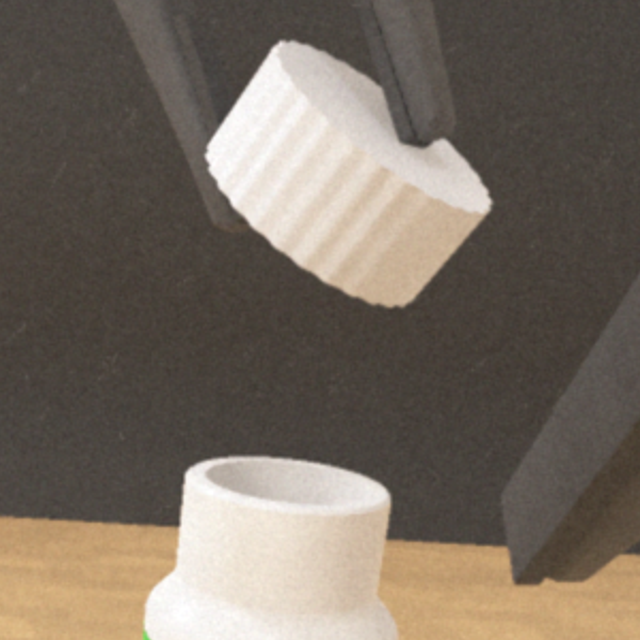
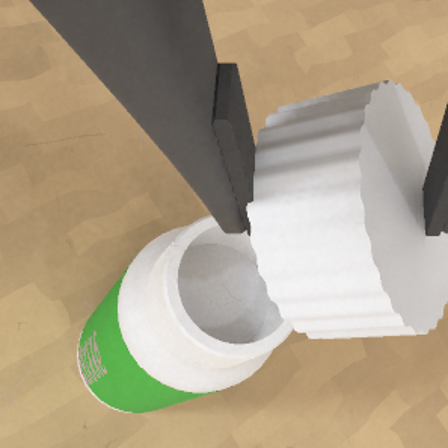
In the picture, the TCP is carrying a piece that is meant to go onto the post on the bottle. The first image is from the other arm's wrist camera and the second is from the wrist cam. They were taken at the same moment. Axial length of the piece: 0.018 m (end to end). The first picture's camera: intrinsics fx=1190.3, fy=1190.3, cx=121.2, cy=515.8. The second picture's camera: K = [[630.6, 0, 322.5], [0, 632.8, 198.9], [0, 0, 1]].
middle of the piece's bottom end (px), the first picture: x=312, y=220
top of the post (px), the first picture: x=288, y=481
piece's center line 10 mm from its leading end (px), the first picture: x=351, y=169
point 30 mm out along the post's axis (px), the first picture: x=310, y=302
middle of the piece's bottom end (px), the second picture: x=314, y=219
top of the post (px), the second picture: x=238, y=281
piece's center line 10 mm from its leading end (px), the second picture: x=366, y=212
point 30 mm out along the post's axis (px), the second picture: x=291, y=244
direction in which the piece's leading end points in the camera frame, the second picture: [-0.88, 0.14, 0.46]
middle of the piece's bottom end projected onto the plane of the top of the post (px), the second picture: x=231, y=279
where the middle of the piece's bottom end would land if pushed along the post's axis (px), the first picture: x=280, y=479
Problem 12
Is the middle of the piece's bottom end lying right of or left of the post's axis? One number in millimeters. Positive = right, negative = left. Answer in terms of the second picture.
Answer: -1.5
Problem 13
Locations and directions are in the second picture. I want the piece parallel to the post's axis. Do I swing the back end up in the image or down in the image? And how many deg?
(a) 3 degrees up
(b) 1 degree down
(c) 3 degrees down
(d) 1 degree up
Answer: a
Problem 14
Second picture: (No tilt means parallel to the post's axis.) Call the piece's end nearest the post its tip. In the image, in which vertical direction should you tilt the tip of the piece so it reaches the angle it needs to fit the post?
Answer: Down
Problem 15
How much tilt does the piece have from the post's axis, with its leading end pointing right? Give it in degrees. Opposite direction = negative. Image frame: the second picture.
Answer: -35
